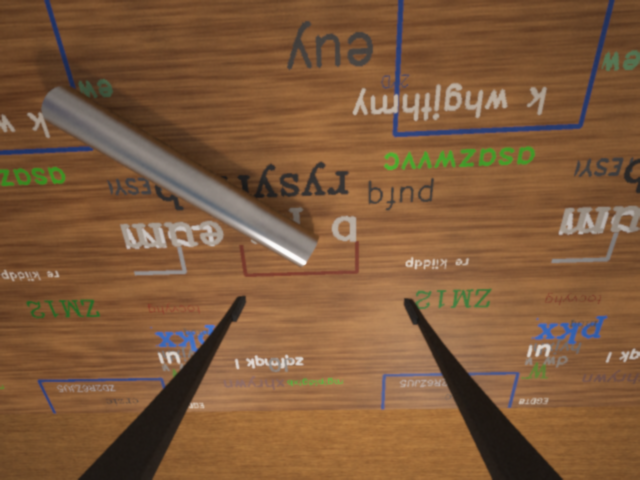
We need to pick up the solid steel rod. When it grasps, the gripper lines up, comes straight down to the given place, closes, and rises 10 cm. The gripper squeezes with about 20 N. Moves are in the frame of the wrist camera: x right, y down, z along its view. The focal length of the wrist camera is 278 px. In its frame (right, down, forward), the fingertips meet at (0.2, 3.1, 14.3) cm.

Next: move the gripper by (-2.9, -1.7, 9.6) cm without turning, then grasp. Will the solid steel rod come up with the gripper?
No.

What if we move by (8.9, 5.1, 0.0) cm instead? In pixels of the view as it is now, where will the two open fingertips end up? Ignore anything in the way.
(417, 397) and (576, 400)

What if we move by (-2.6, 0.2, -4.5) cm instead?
(140, 330) and (368, 334)
